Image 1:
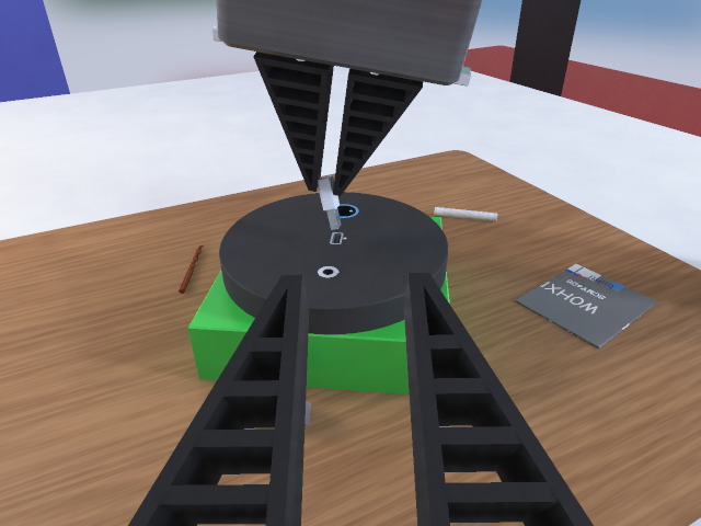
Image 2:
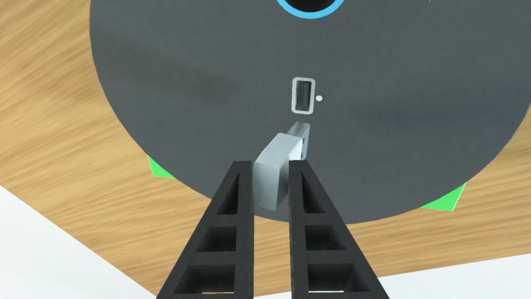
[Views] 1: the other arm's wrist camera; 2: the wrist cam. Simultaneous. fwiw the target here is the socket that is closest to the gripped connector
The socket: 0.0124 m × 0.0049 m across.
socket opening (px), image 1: x=336, y=238
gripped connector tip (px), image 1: x=336, y=227
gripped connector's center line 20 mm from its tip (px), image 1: x=328, y=195
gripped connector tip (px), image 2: x=301, y=139
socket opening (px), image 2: x=303, y=96
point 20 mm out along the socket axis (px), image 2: x=296, y=137
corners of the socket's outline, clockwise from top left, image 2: x=296, y=80, x=311, y=81, x=309, y=111, x=294, y=110
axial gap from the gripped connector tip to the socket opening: 12.0 mm
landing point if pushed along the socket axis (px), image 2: x=305, y=115
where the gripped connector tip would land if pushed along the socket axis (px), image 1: x=336, y=244

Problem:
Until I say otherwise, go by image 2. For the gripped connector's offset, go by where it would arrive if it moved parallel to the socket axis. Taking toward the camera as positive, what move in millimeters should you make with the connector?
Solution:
7.8 mm

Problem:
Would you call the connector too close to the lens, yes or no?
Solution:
No

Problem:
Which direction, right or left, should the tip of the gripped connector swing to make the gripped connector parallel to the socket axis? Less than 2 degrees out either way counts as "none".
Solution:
left

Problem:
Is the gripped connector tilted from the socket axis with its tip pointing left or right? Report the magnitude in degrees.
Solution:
15 degrees right

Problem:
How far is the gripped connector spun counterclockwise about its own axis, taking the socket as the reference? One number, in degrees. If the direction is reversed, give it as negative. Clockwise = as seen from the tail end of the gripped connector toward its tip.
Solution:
0

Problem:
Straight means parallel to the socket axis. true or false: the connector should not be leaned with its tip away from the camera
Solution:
true

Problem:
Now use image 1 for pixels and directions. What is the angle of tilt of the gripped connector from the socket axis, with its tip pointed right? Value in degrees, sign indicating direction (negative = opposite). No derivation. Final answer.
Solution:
11
